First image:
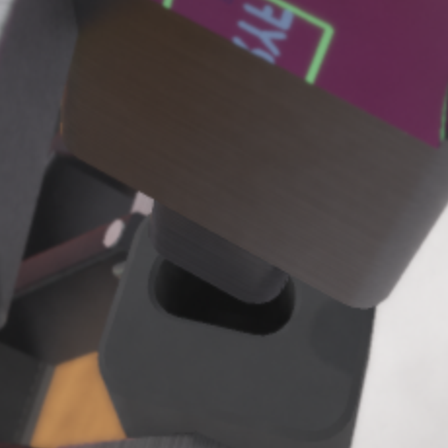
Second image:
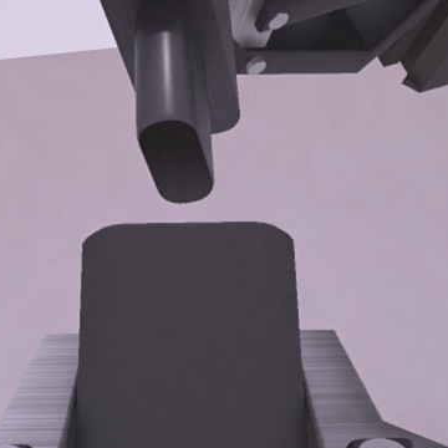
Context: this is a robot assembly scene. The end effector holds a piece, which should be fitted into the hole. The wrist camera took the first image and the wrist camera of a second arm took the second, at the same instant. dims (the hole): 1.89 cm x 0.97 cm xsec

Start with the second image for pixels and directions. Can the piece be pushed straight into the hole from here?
Not yet. Swing the piece's rear end 9.3° closer to the camera, pivoting on its tip. Turn it 13.0° counterclockwise, as seen from its rear end. Shift the piece 1.5 mm left. Then slide it straight in.

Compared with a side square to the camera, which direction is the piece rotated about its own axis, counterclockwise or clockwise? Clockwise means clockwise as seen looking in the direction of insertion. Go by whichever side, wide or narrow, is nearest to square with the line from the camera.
clockwise
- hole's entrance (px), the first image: [224, 288]
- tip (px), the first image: [219, 250]
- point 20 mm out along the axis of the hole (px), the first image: [217, 229]
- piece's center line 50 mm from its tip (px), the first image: [282, 49]
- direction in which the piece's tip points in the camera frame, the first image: [-0.17, 0.57, 0.80]
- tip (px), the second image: [177, 164]
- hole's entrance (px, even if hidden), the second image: [167, 271]
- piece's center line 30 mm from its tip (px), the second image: [170, 24]
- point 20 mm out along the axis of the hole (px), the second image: [166, 147]
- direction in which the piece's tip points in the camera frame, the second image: [0.04, 0.87, -0.49]
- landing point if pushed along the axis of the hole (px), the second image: [178, 273]
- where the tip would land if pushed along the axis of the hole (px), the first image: [225, 300]

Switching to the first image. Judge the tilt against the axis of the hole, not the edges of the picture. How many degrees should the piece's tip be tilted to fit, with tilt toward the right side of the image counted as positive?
9.2°

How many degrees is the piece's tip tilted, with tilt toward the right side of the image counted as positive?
-9.2°
